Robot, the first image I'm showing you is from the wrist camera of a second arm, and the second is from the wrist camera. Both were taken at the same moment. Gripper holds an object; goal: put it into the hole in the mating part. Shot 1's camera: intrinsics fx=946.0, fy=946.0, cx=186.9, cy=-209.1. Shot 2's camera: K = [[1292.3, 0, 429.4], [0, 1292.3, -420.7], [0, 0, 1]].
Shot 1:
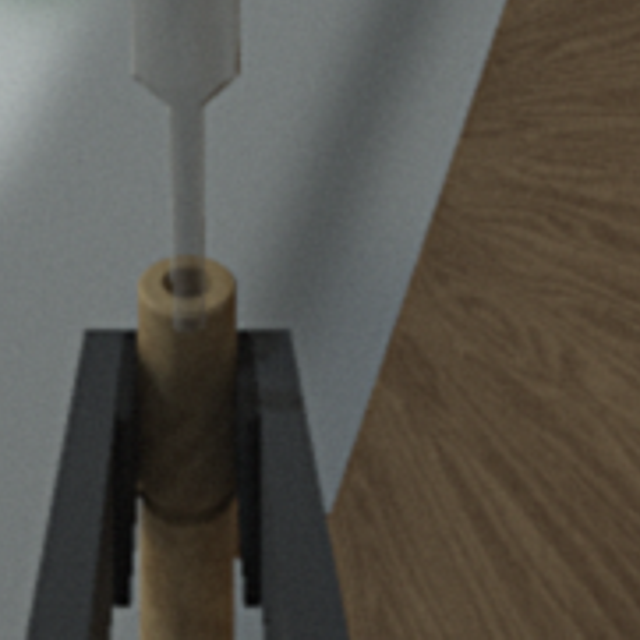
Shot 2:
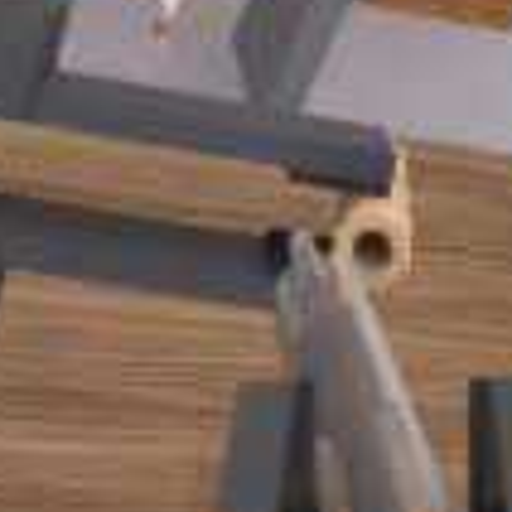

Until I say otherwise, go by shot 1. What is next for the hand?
Swing the object's rear end 8° closer to the camera, pivoting on its tip. Shift the object 9.5 mm farther from the camera. Then slide it straight in.

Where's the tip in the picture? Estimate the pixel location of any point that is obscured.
(189, 324)

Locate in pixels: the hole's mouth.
(187, 281)

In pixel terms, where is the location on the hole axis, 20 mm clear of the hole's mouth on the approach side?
(187, 99)

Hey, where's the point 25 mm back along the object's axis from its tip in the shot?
(185, 59)

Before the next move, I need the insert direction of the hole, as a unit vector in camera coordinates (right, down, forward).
[0.00, 0.99, 0.11]

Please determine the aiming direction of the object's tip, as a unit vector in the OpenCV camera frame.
[0.01, 1.00, -0.03]

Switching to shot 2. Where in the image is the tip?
(300, 242)

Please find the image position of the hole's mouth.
(372, 250)

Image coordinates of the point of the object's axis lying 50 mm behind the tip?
(344, 396)

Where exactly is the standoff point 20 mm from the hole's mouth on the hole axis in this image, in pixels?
(371, 299)

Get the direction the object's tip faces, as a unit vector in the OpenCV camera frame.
[-0.18, 0.21, 0.96]

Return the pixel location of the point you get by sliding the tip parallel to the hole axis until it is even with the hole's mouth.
(301, 238)

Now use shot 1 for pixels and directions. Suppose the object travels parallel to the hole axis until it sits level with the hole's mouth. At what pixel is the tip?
(189, 343)

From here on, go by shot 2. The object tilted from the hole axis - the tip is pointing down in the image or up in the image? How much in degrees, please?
Up, 1°

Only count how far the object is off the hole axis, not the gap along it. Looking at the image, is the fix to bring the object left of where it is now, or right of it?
The fix is to bring it right.
